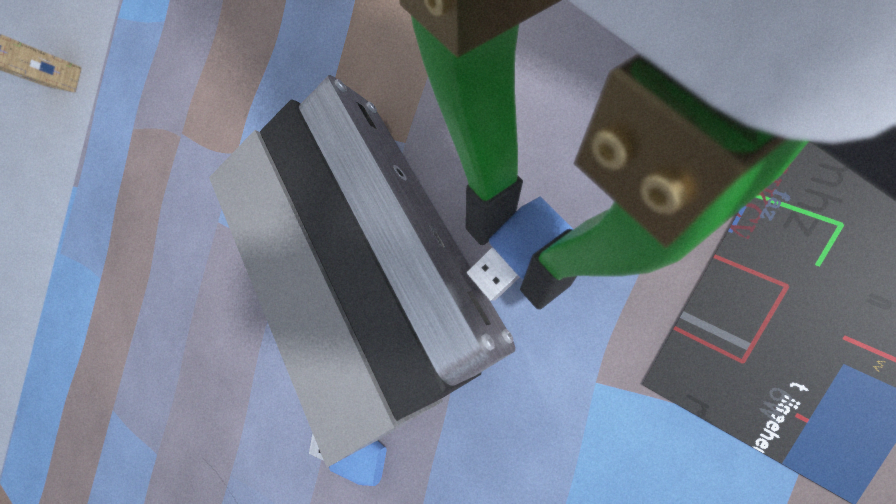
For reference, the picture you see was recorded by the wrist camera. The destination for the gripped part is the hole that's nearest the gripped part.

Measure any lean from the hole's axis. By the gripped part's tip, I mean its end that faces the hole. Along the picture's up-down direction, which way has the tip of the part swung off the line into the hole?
Downward

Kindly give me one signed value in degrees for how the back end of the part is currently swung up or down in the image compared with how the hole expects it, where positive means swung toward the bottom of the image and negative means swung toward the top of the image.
-9°

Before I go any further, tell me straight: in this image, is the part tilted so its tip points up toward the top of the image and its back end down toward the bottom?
No

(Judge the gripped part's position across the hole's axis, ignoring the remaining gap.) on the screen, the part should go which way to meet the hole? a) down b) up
a

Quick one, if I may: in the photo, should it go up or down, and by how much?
Down, 5.3 mm

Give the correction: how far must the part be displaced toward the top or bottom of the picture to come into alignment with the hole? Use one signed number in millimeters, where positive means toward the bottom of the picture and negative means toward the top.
+5.3 mm
